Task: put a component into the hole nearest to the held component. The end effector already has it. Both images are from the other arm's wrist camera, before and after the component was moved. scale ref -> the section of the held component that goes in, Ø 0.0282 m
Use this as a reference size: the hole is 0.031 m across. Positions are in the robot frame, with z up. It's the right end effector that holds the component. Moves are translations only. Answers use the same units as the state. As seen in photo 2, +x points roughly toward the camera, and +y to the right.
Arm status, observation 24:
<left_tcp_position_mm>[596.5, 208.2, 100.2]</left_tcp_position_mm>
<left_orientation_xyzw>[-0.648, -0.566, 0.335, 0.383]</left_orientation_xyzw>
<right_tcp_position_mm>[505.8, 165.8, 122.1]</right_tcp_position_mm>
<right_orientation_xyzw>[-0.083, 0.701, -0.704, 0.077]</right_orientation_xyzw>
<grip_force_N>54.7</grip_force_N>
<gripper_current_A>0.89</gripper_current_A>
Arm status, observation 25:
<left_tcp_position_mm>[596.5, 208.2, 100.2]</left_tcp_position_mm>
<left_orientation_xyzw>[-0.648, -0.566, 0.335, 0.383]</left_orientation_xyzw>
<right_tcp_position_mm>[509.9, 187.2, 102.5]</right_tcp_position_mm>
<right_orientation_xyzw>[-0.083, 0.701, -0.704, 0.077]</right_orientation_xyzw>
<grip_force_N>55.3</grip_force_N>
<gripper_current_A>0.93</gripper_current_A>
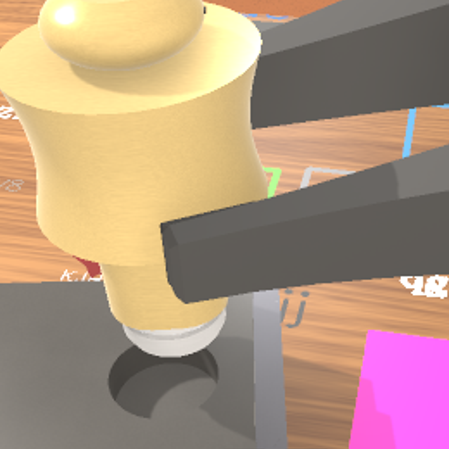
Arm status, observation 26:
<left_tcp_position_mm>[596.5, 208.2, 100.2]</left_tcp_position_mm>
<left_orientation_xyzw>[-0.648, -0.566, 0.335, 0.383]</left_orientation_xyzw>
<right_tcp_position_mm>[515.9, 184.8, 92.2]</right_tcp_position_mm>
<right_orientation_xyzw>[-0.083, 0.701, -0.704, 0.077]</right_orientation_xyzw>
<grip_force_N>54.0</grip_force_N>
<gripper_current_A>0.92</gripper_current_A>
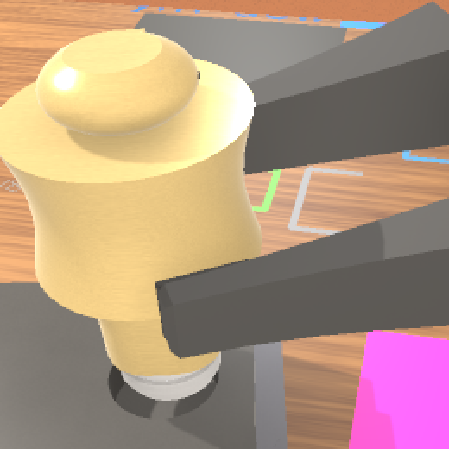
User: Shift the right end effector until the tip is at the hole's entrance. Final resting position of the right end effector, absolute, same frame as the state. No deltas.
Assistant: [517.5, 182.2, 90.7]
